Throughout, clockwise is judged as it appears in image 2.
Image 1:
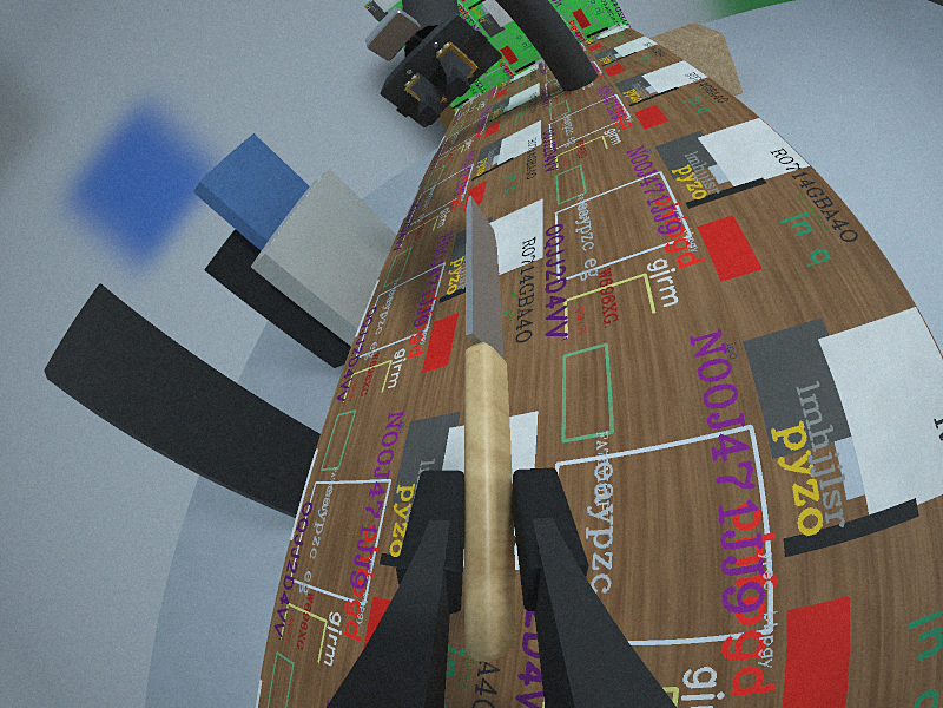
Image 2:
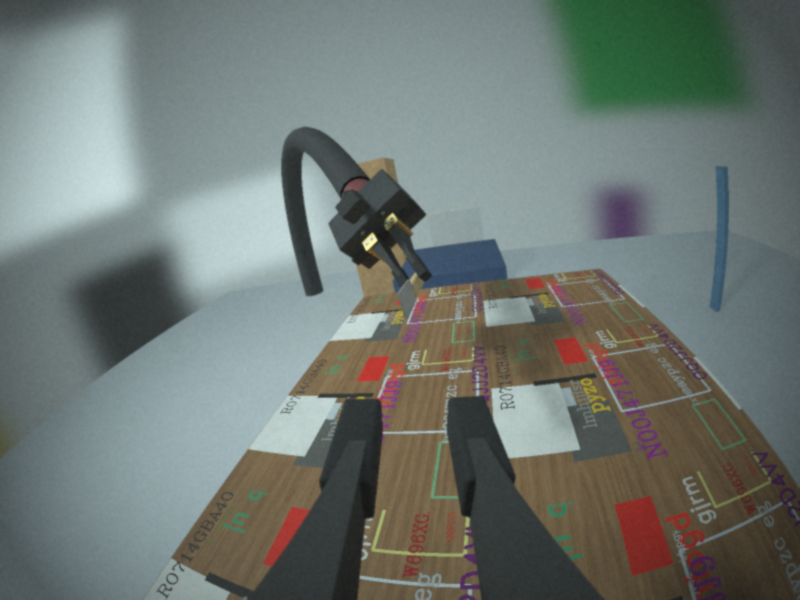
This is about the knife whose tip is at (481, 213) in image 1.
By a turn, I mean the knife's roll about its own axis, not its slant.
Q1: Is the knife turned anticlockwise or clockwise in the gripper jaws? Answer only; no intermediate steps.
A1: Clockwise
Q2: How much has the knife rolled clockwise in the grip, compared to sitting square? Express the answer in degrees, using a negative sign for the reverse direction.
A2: 26
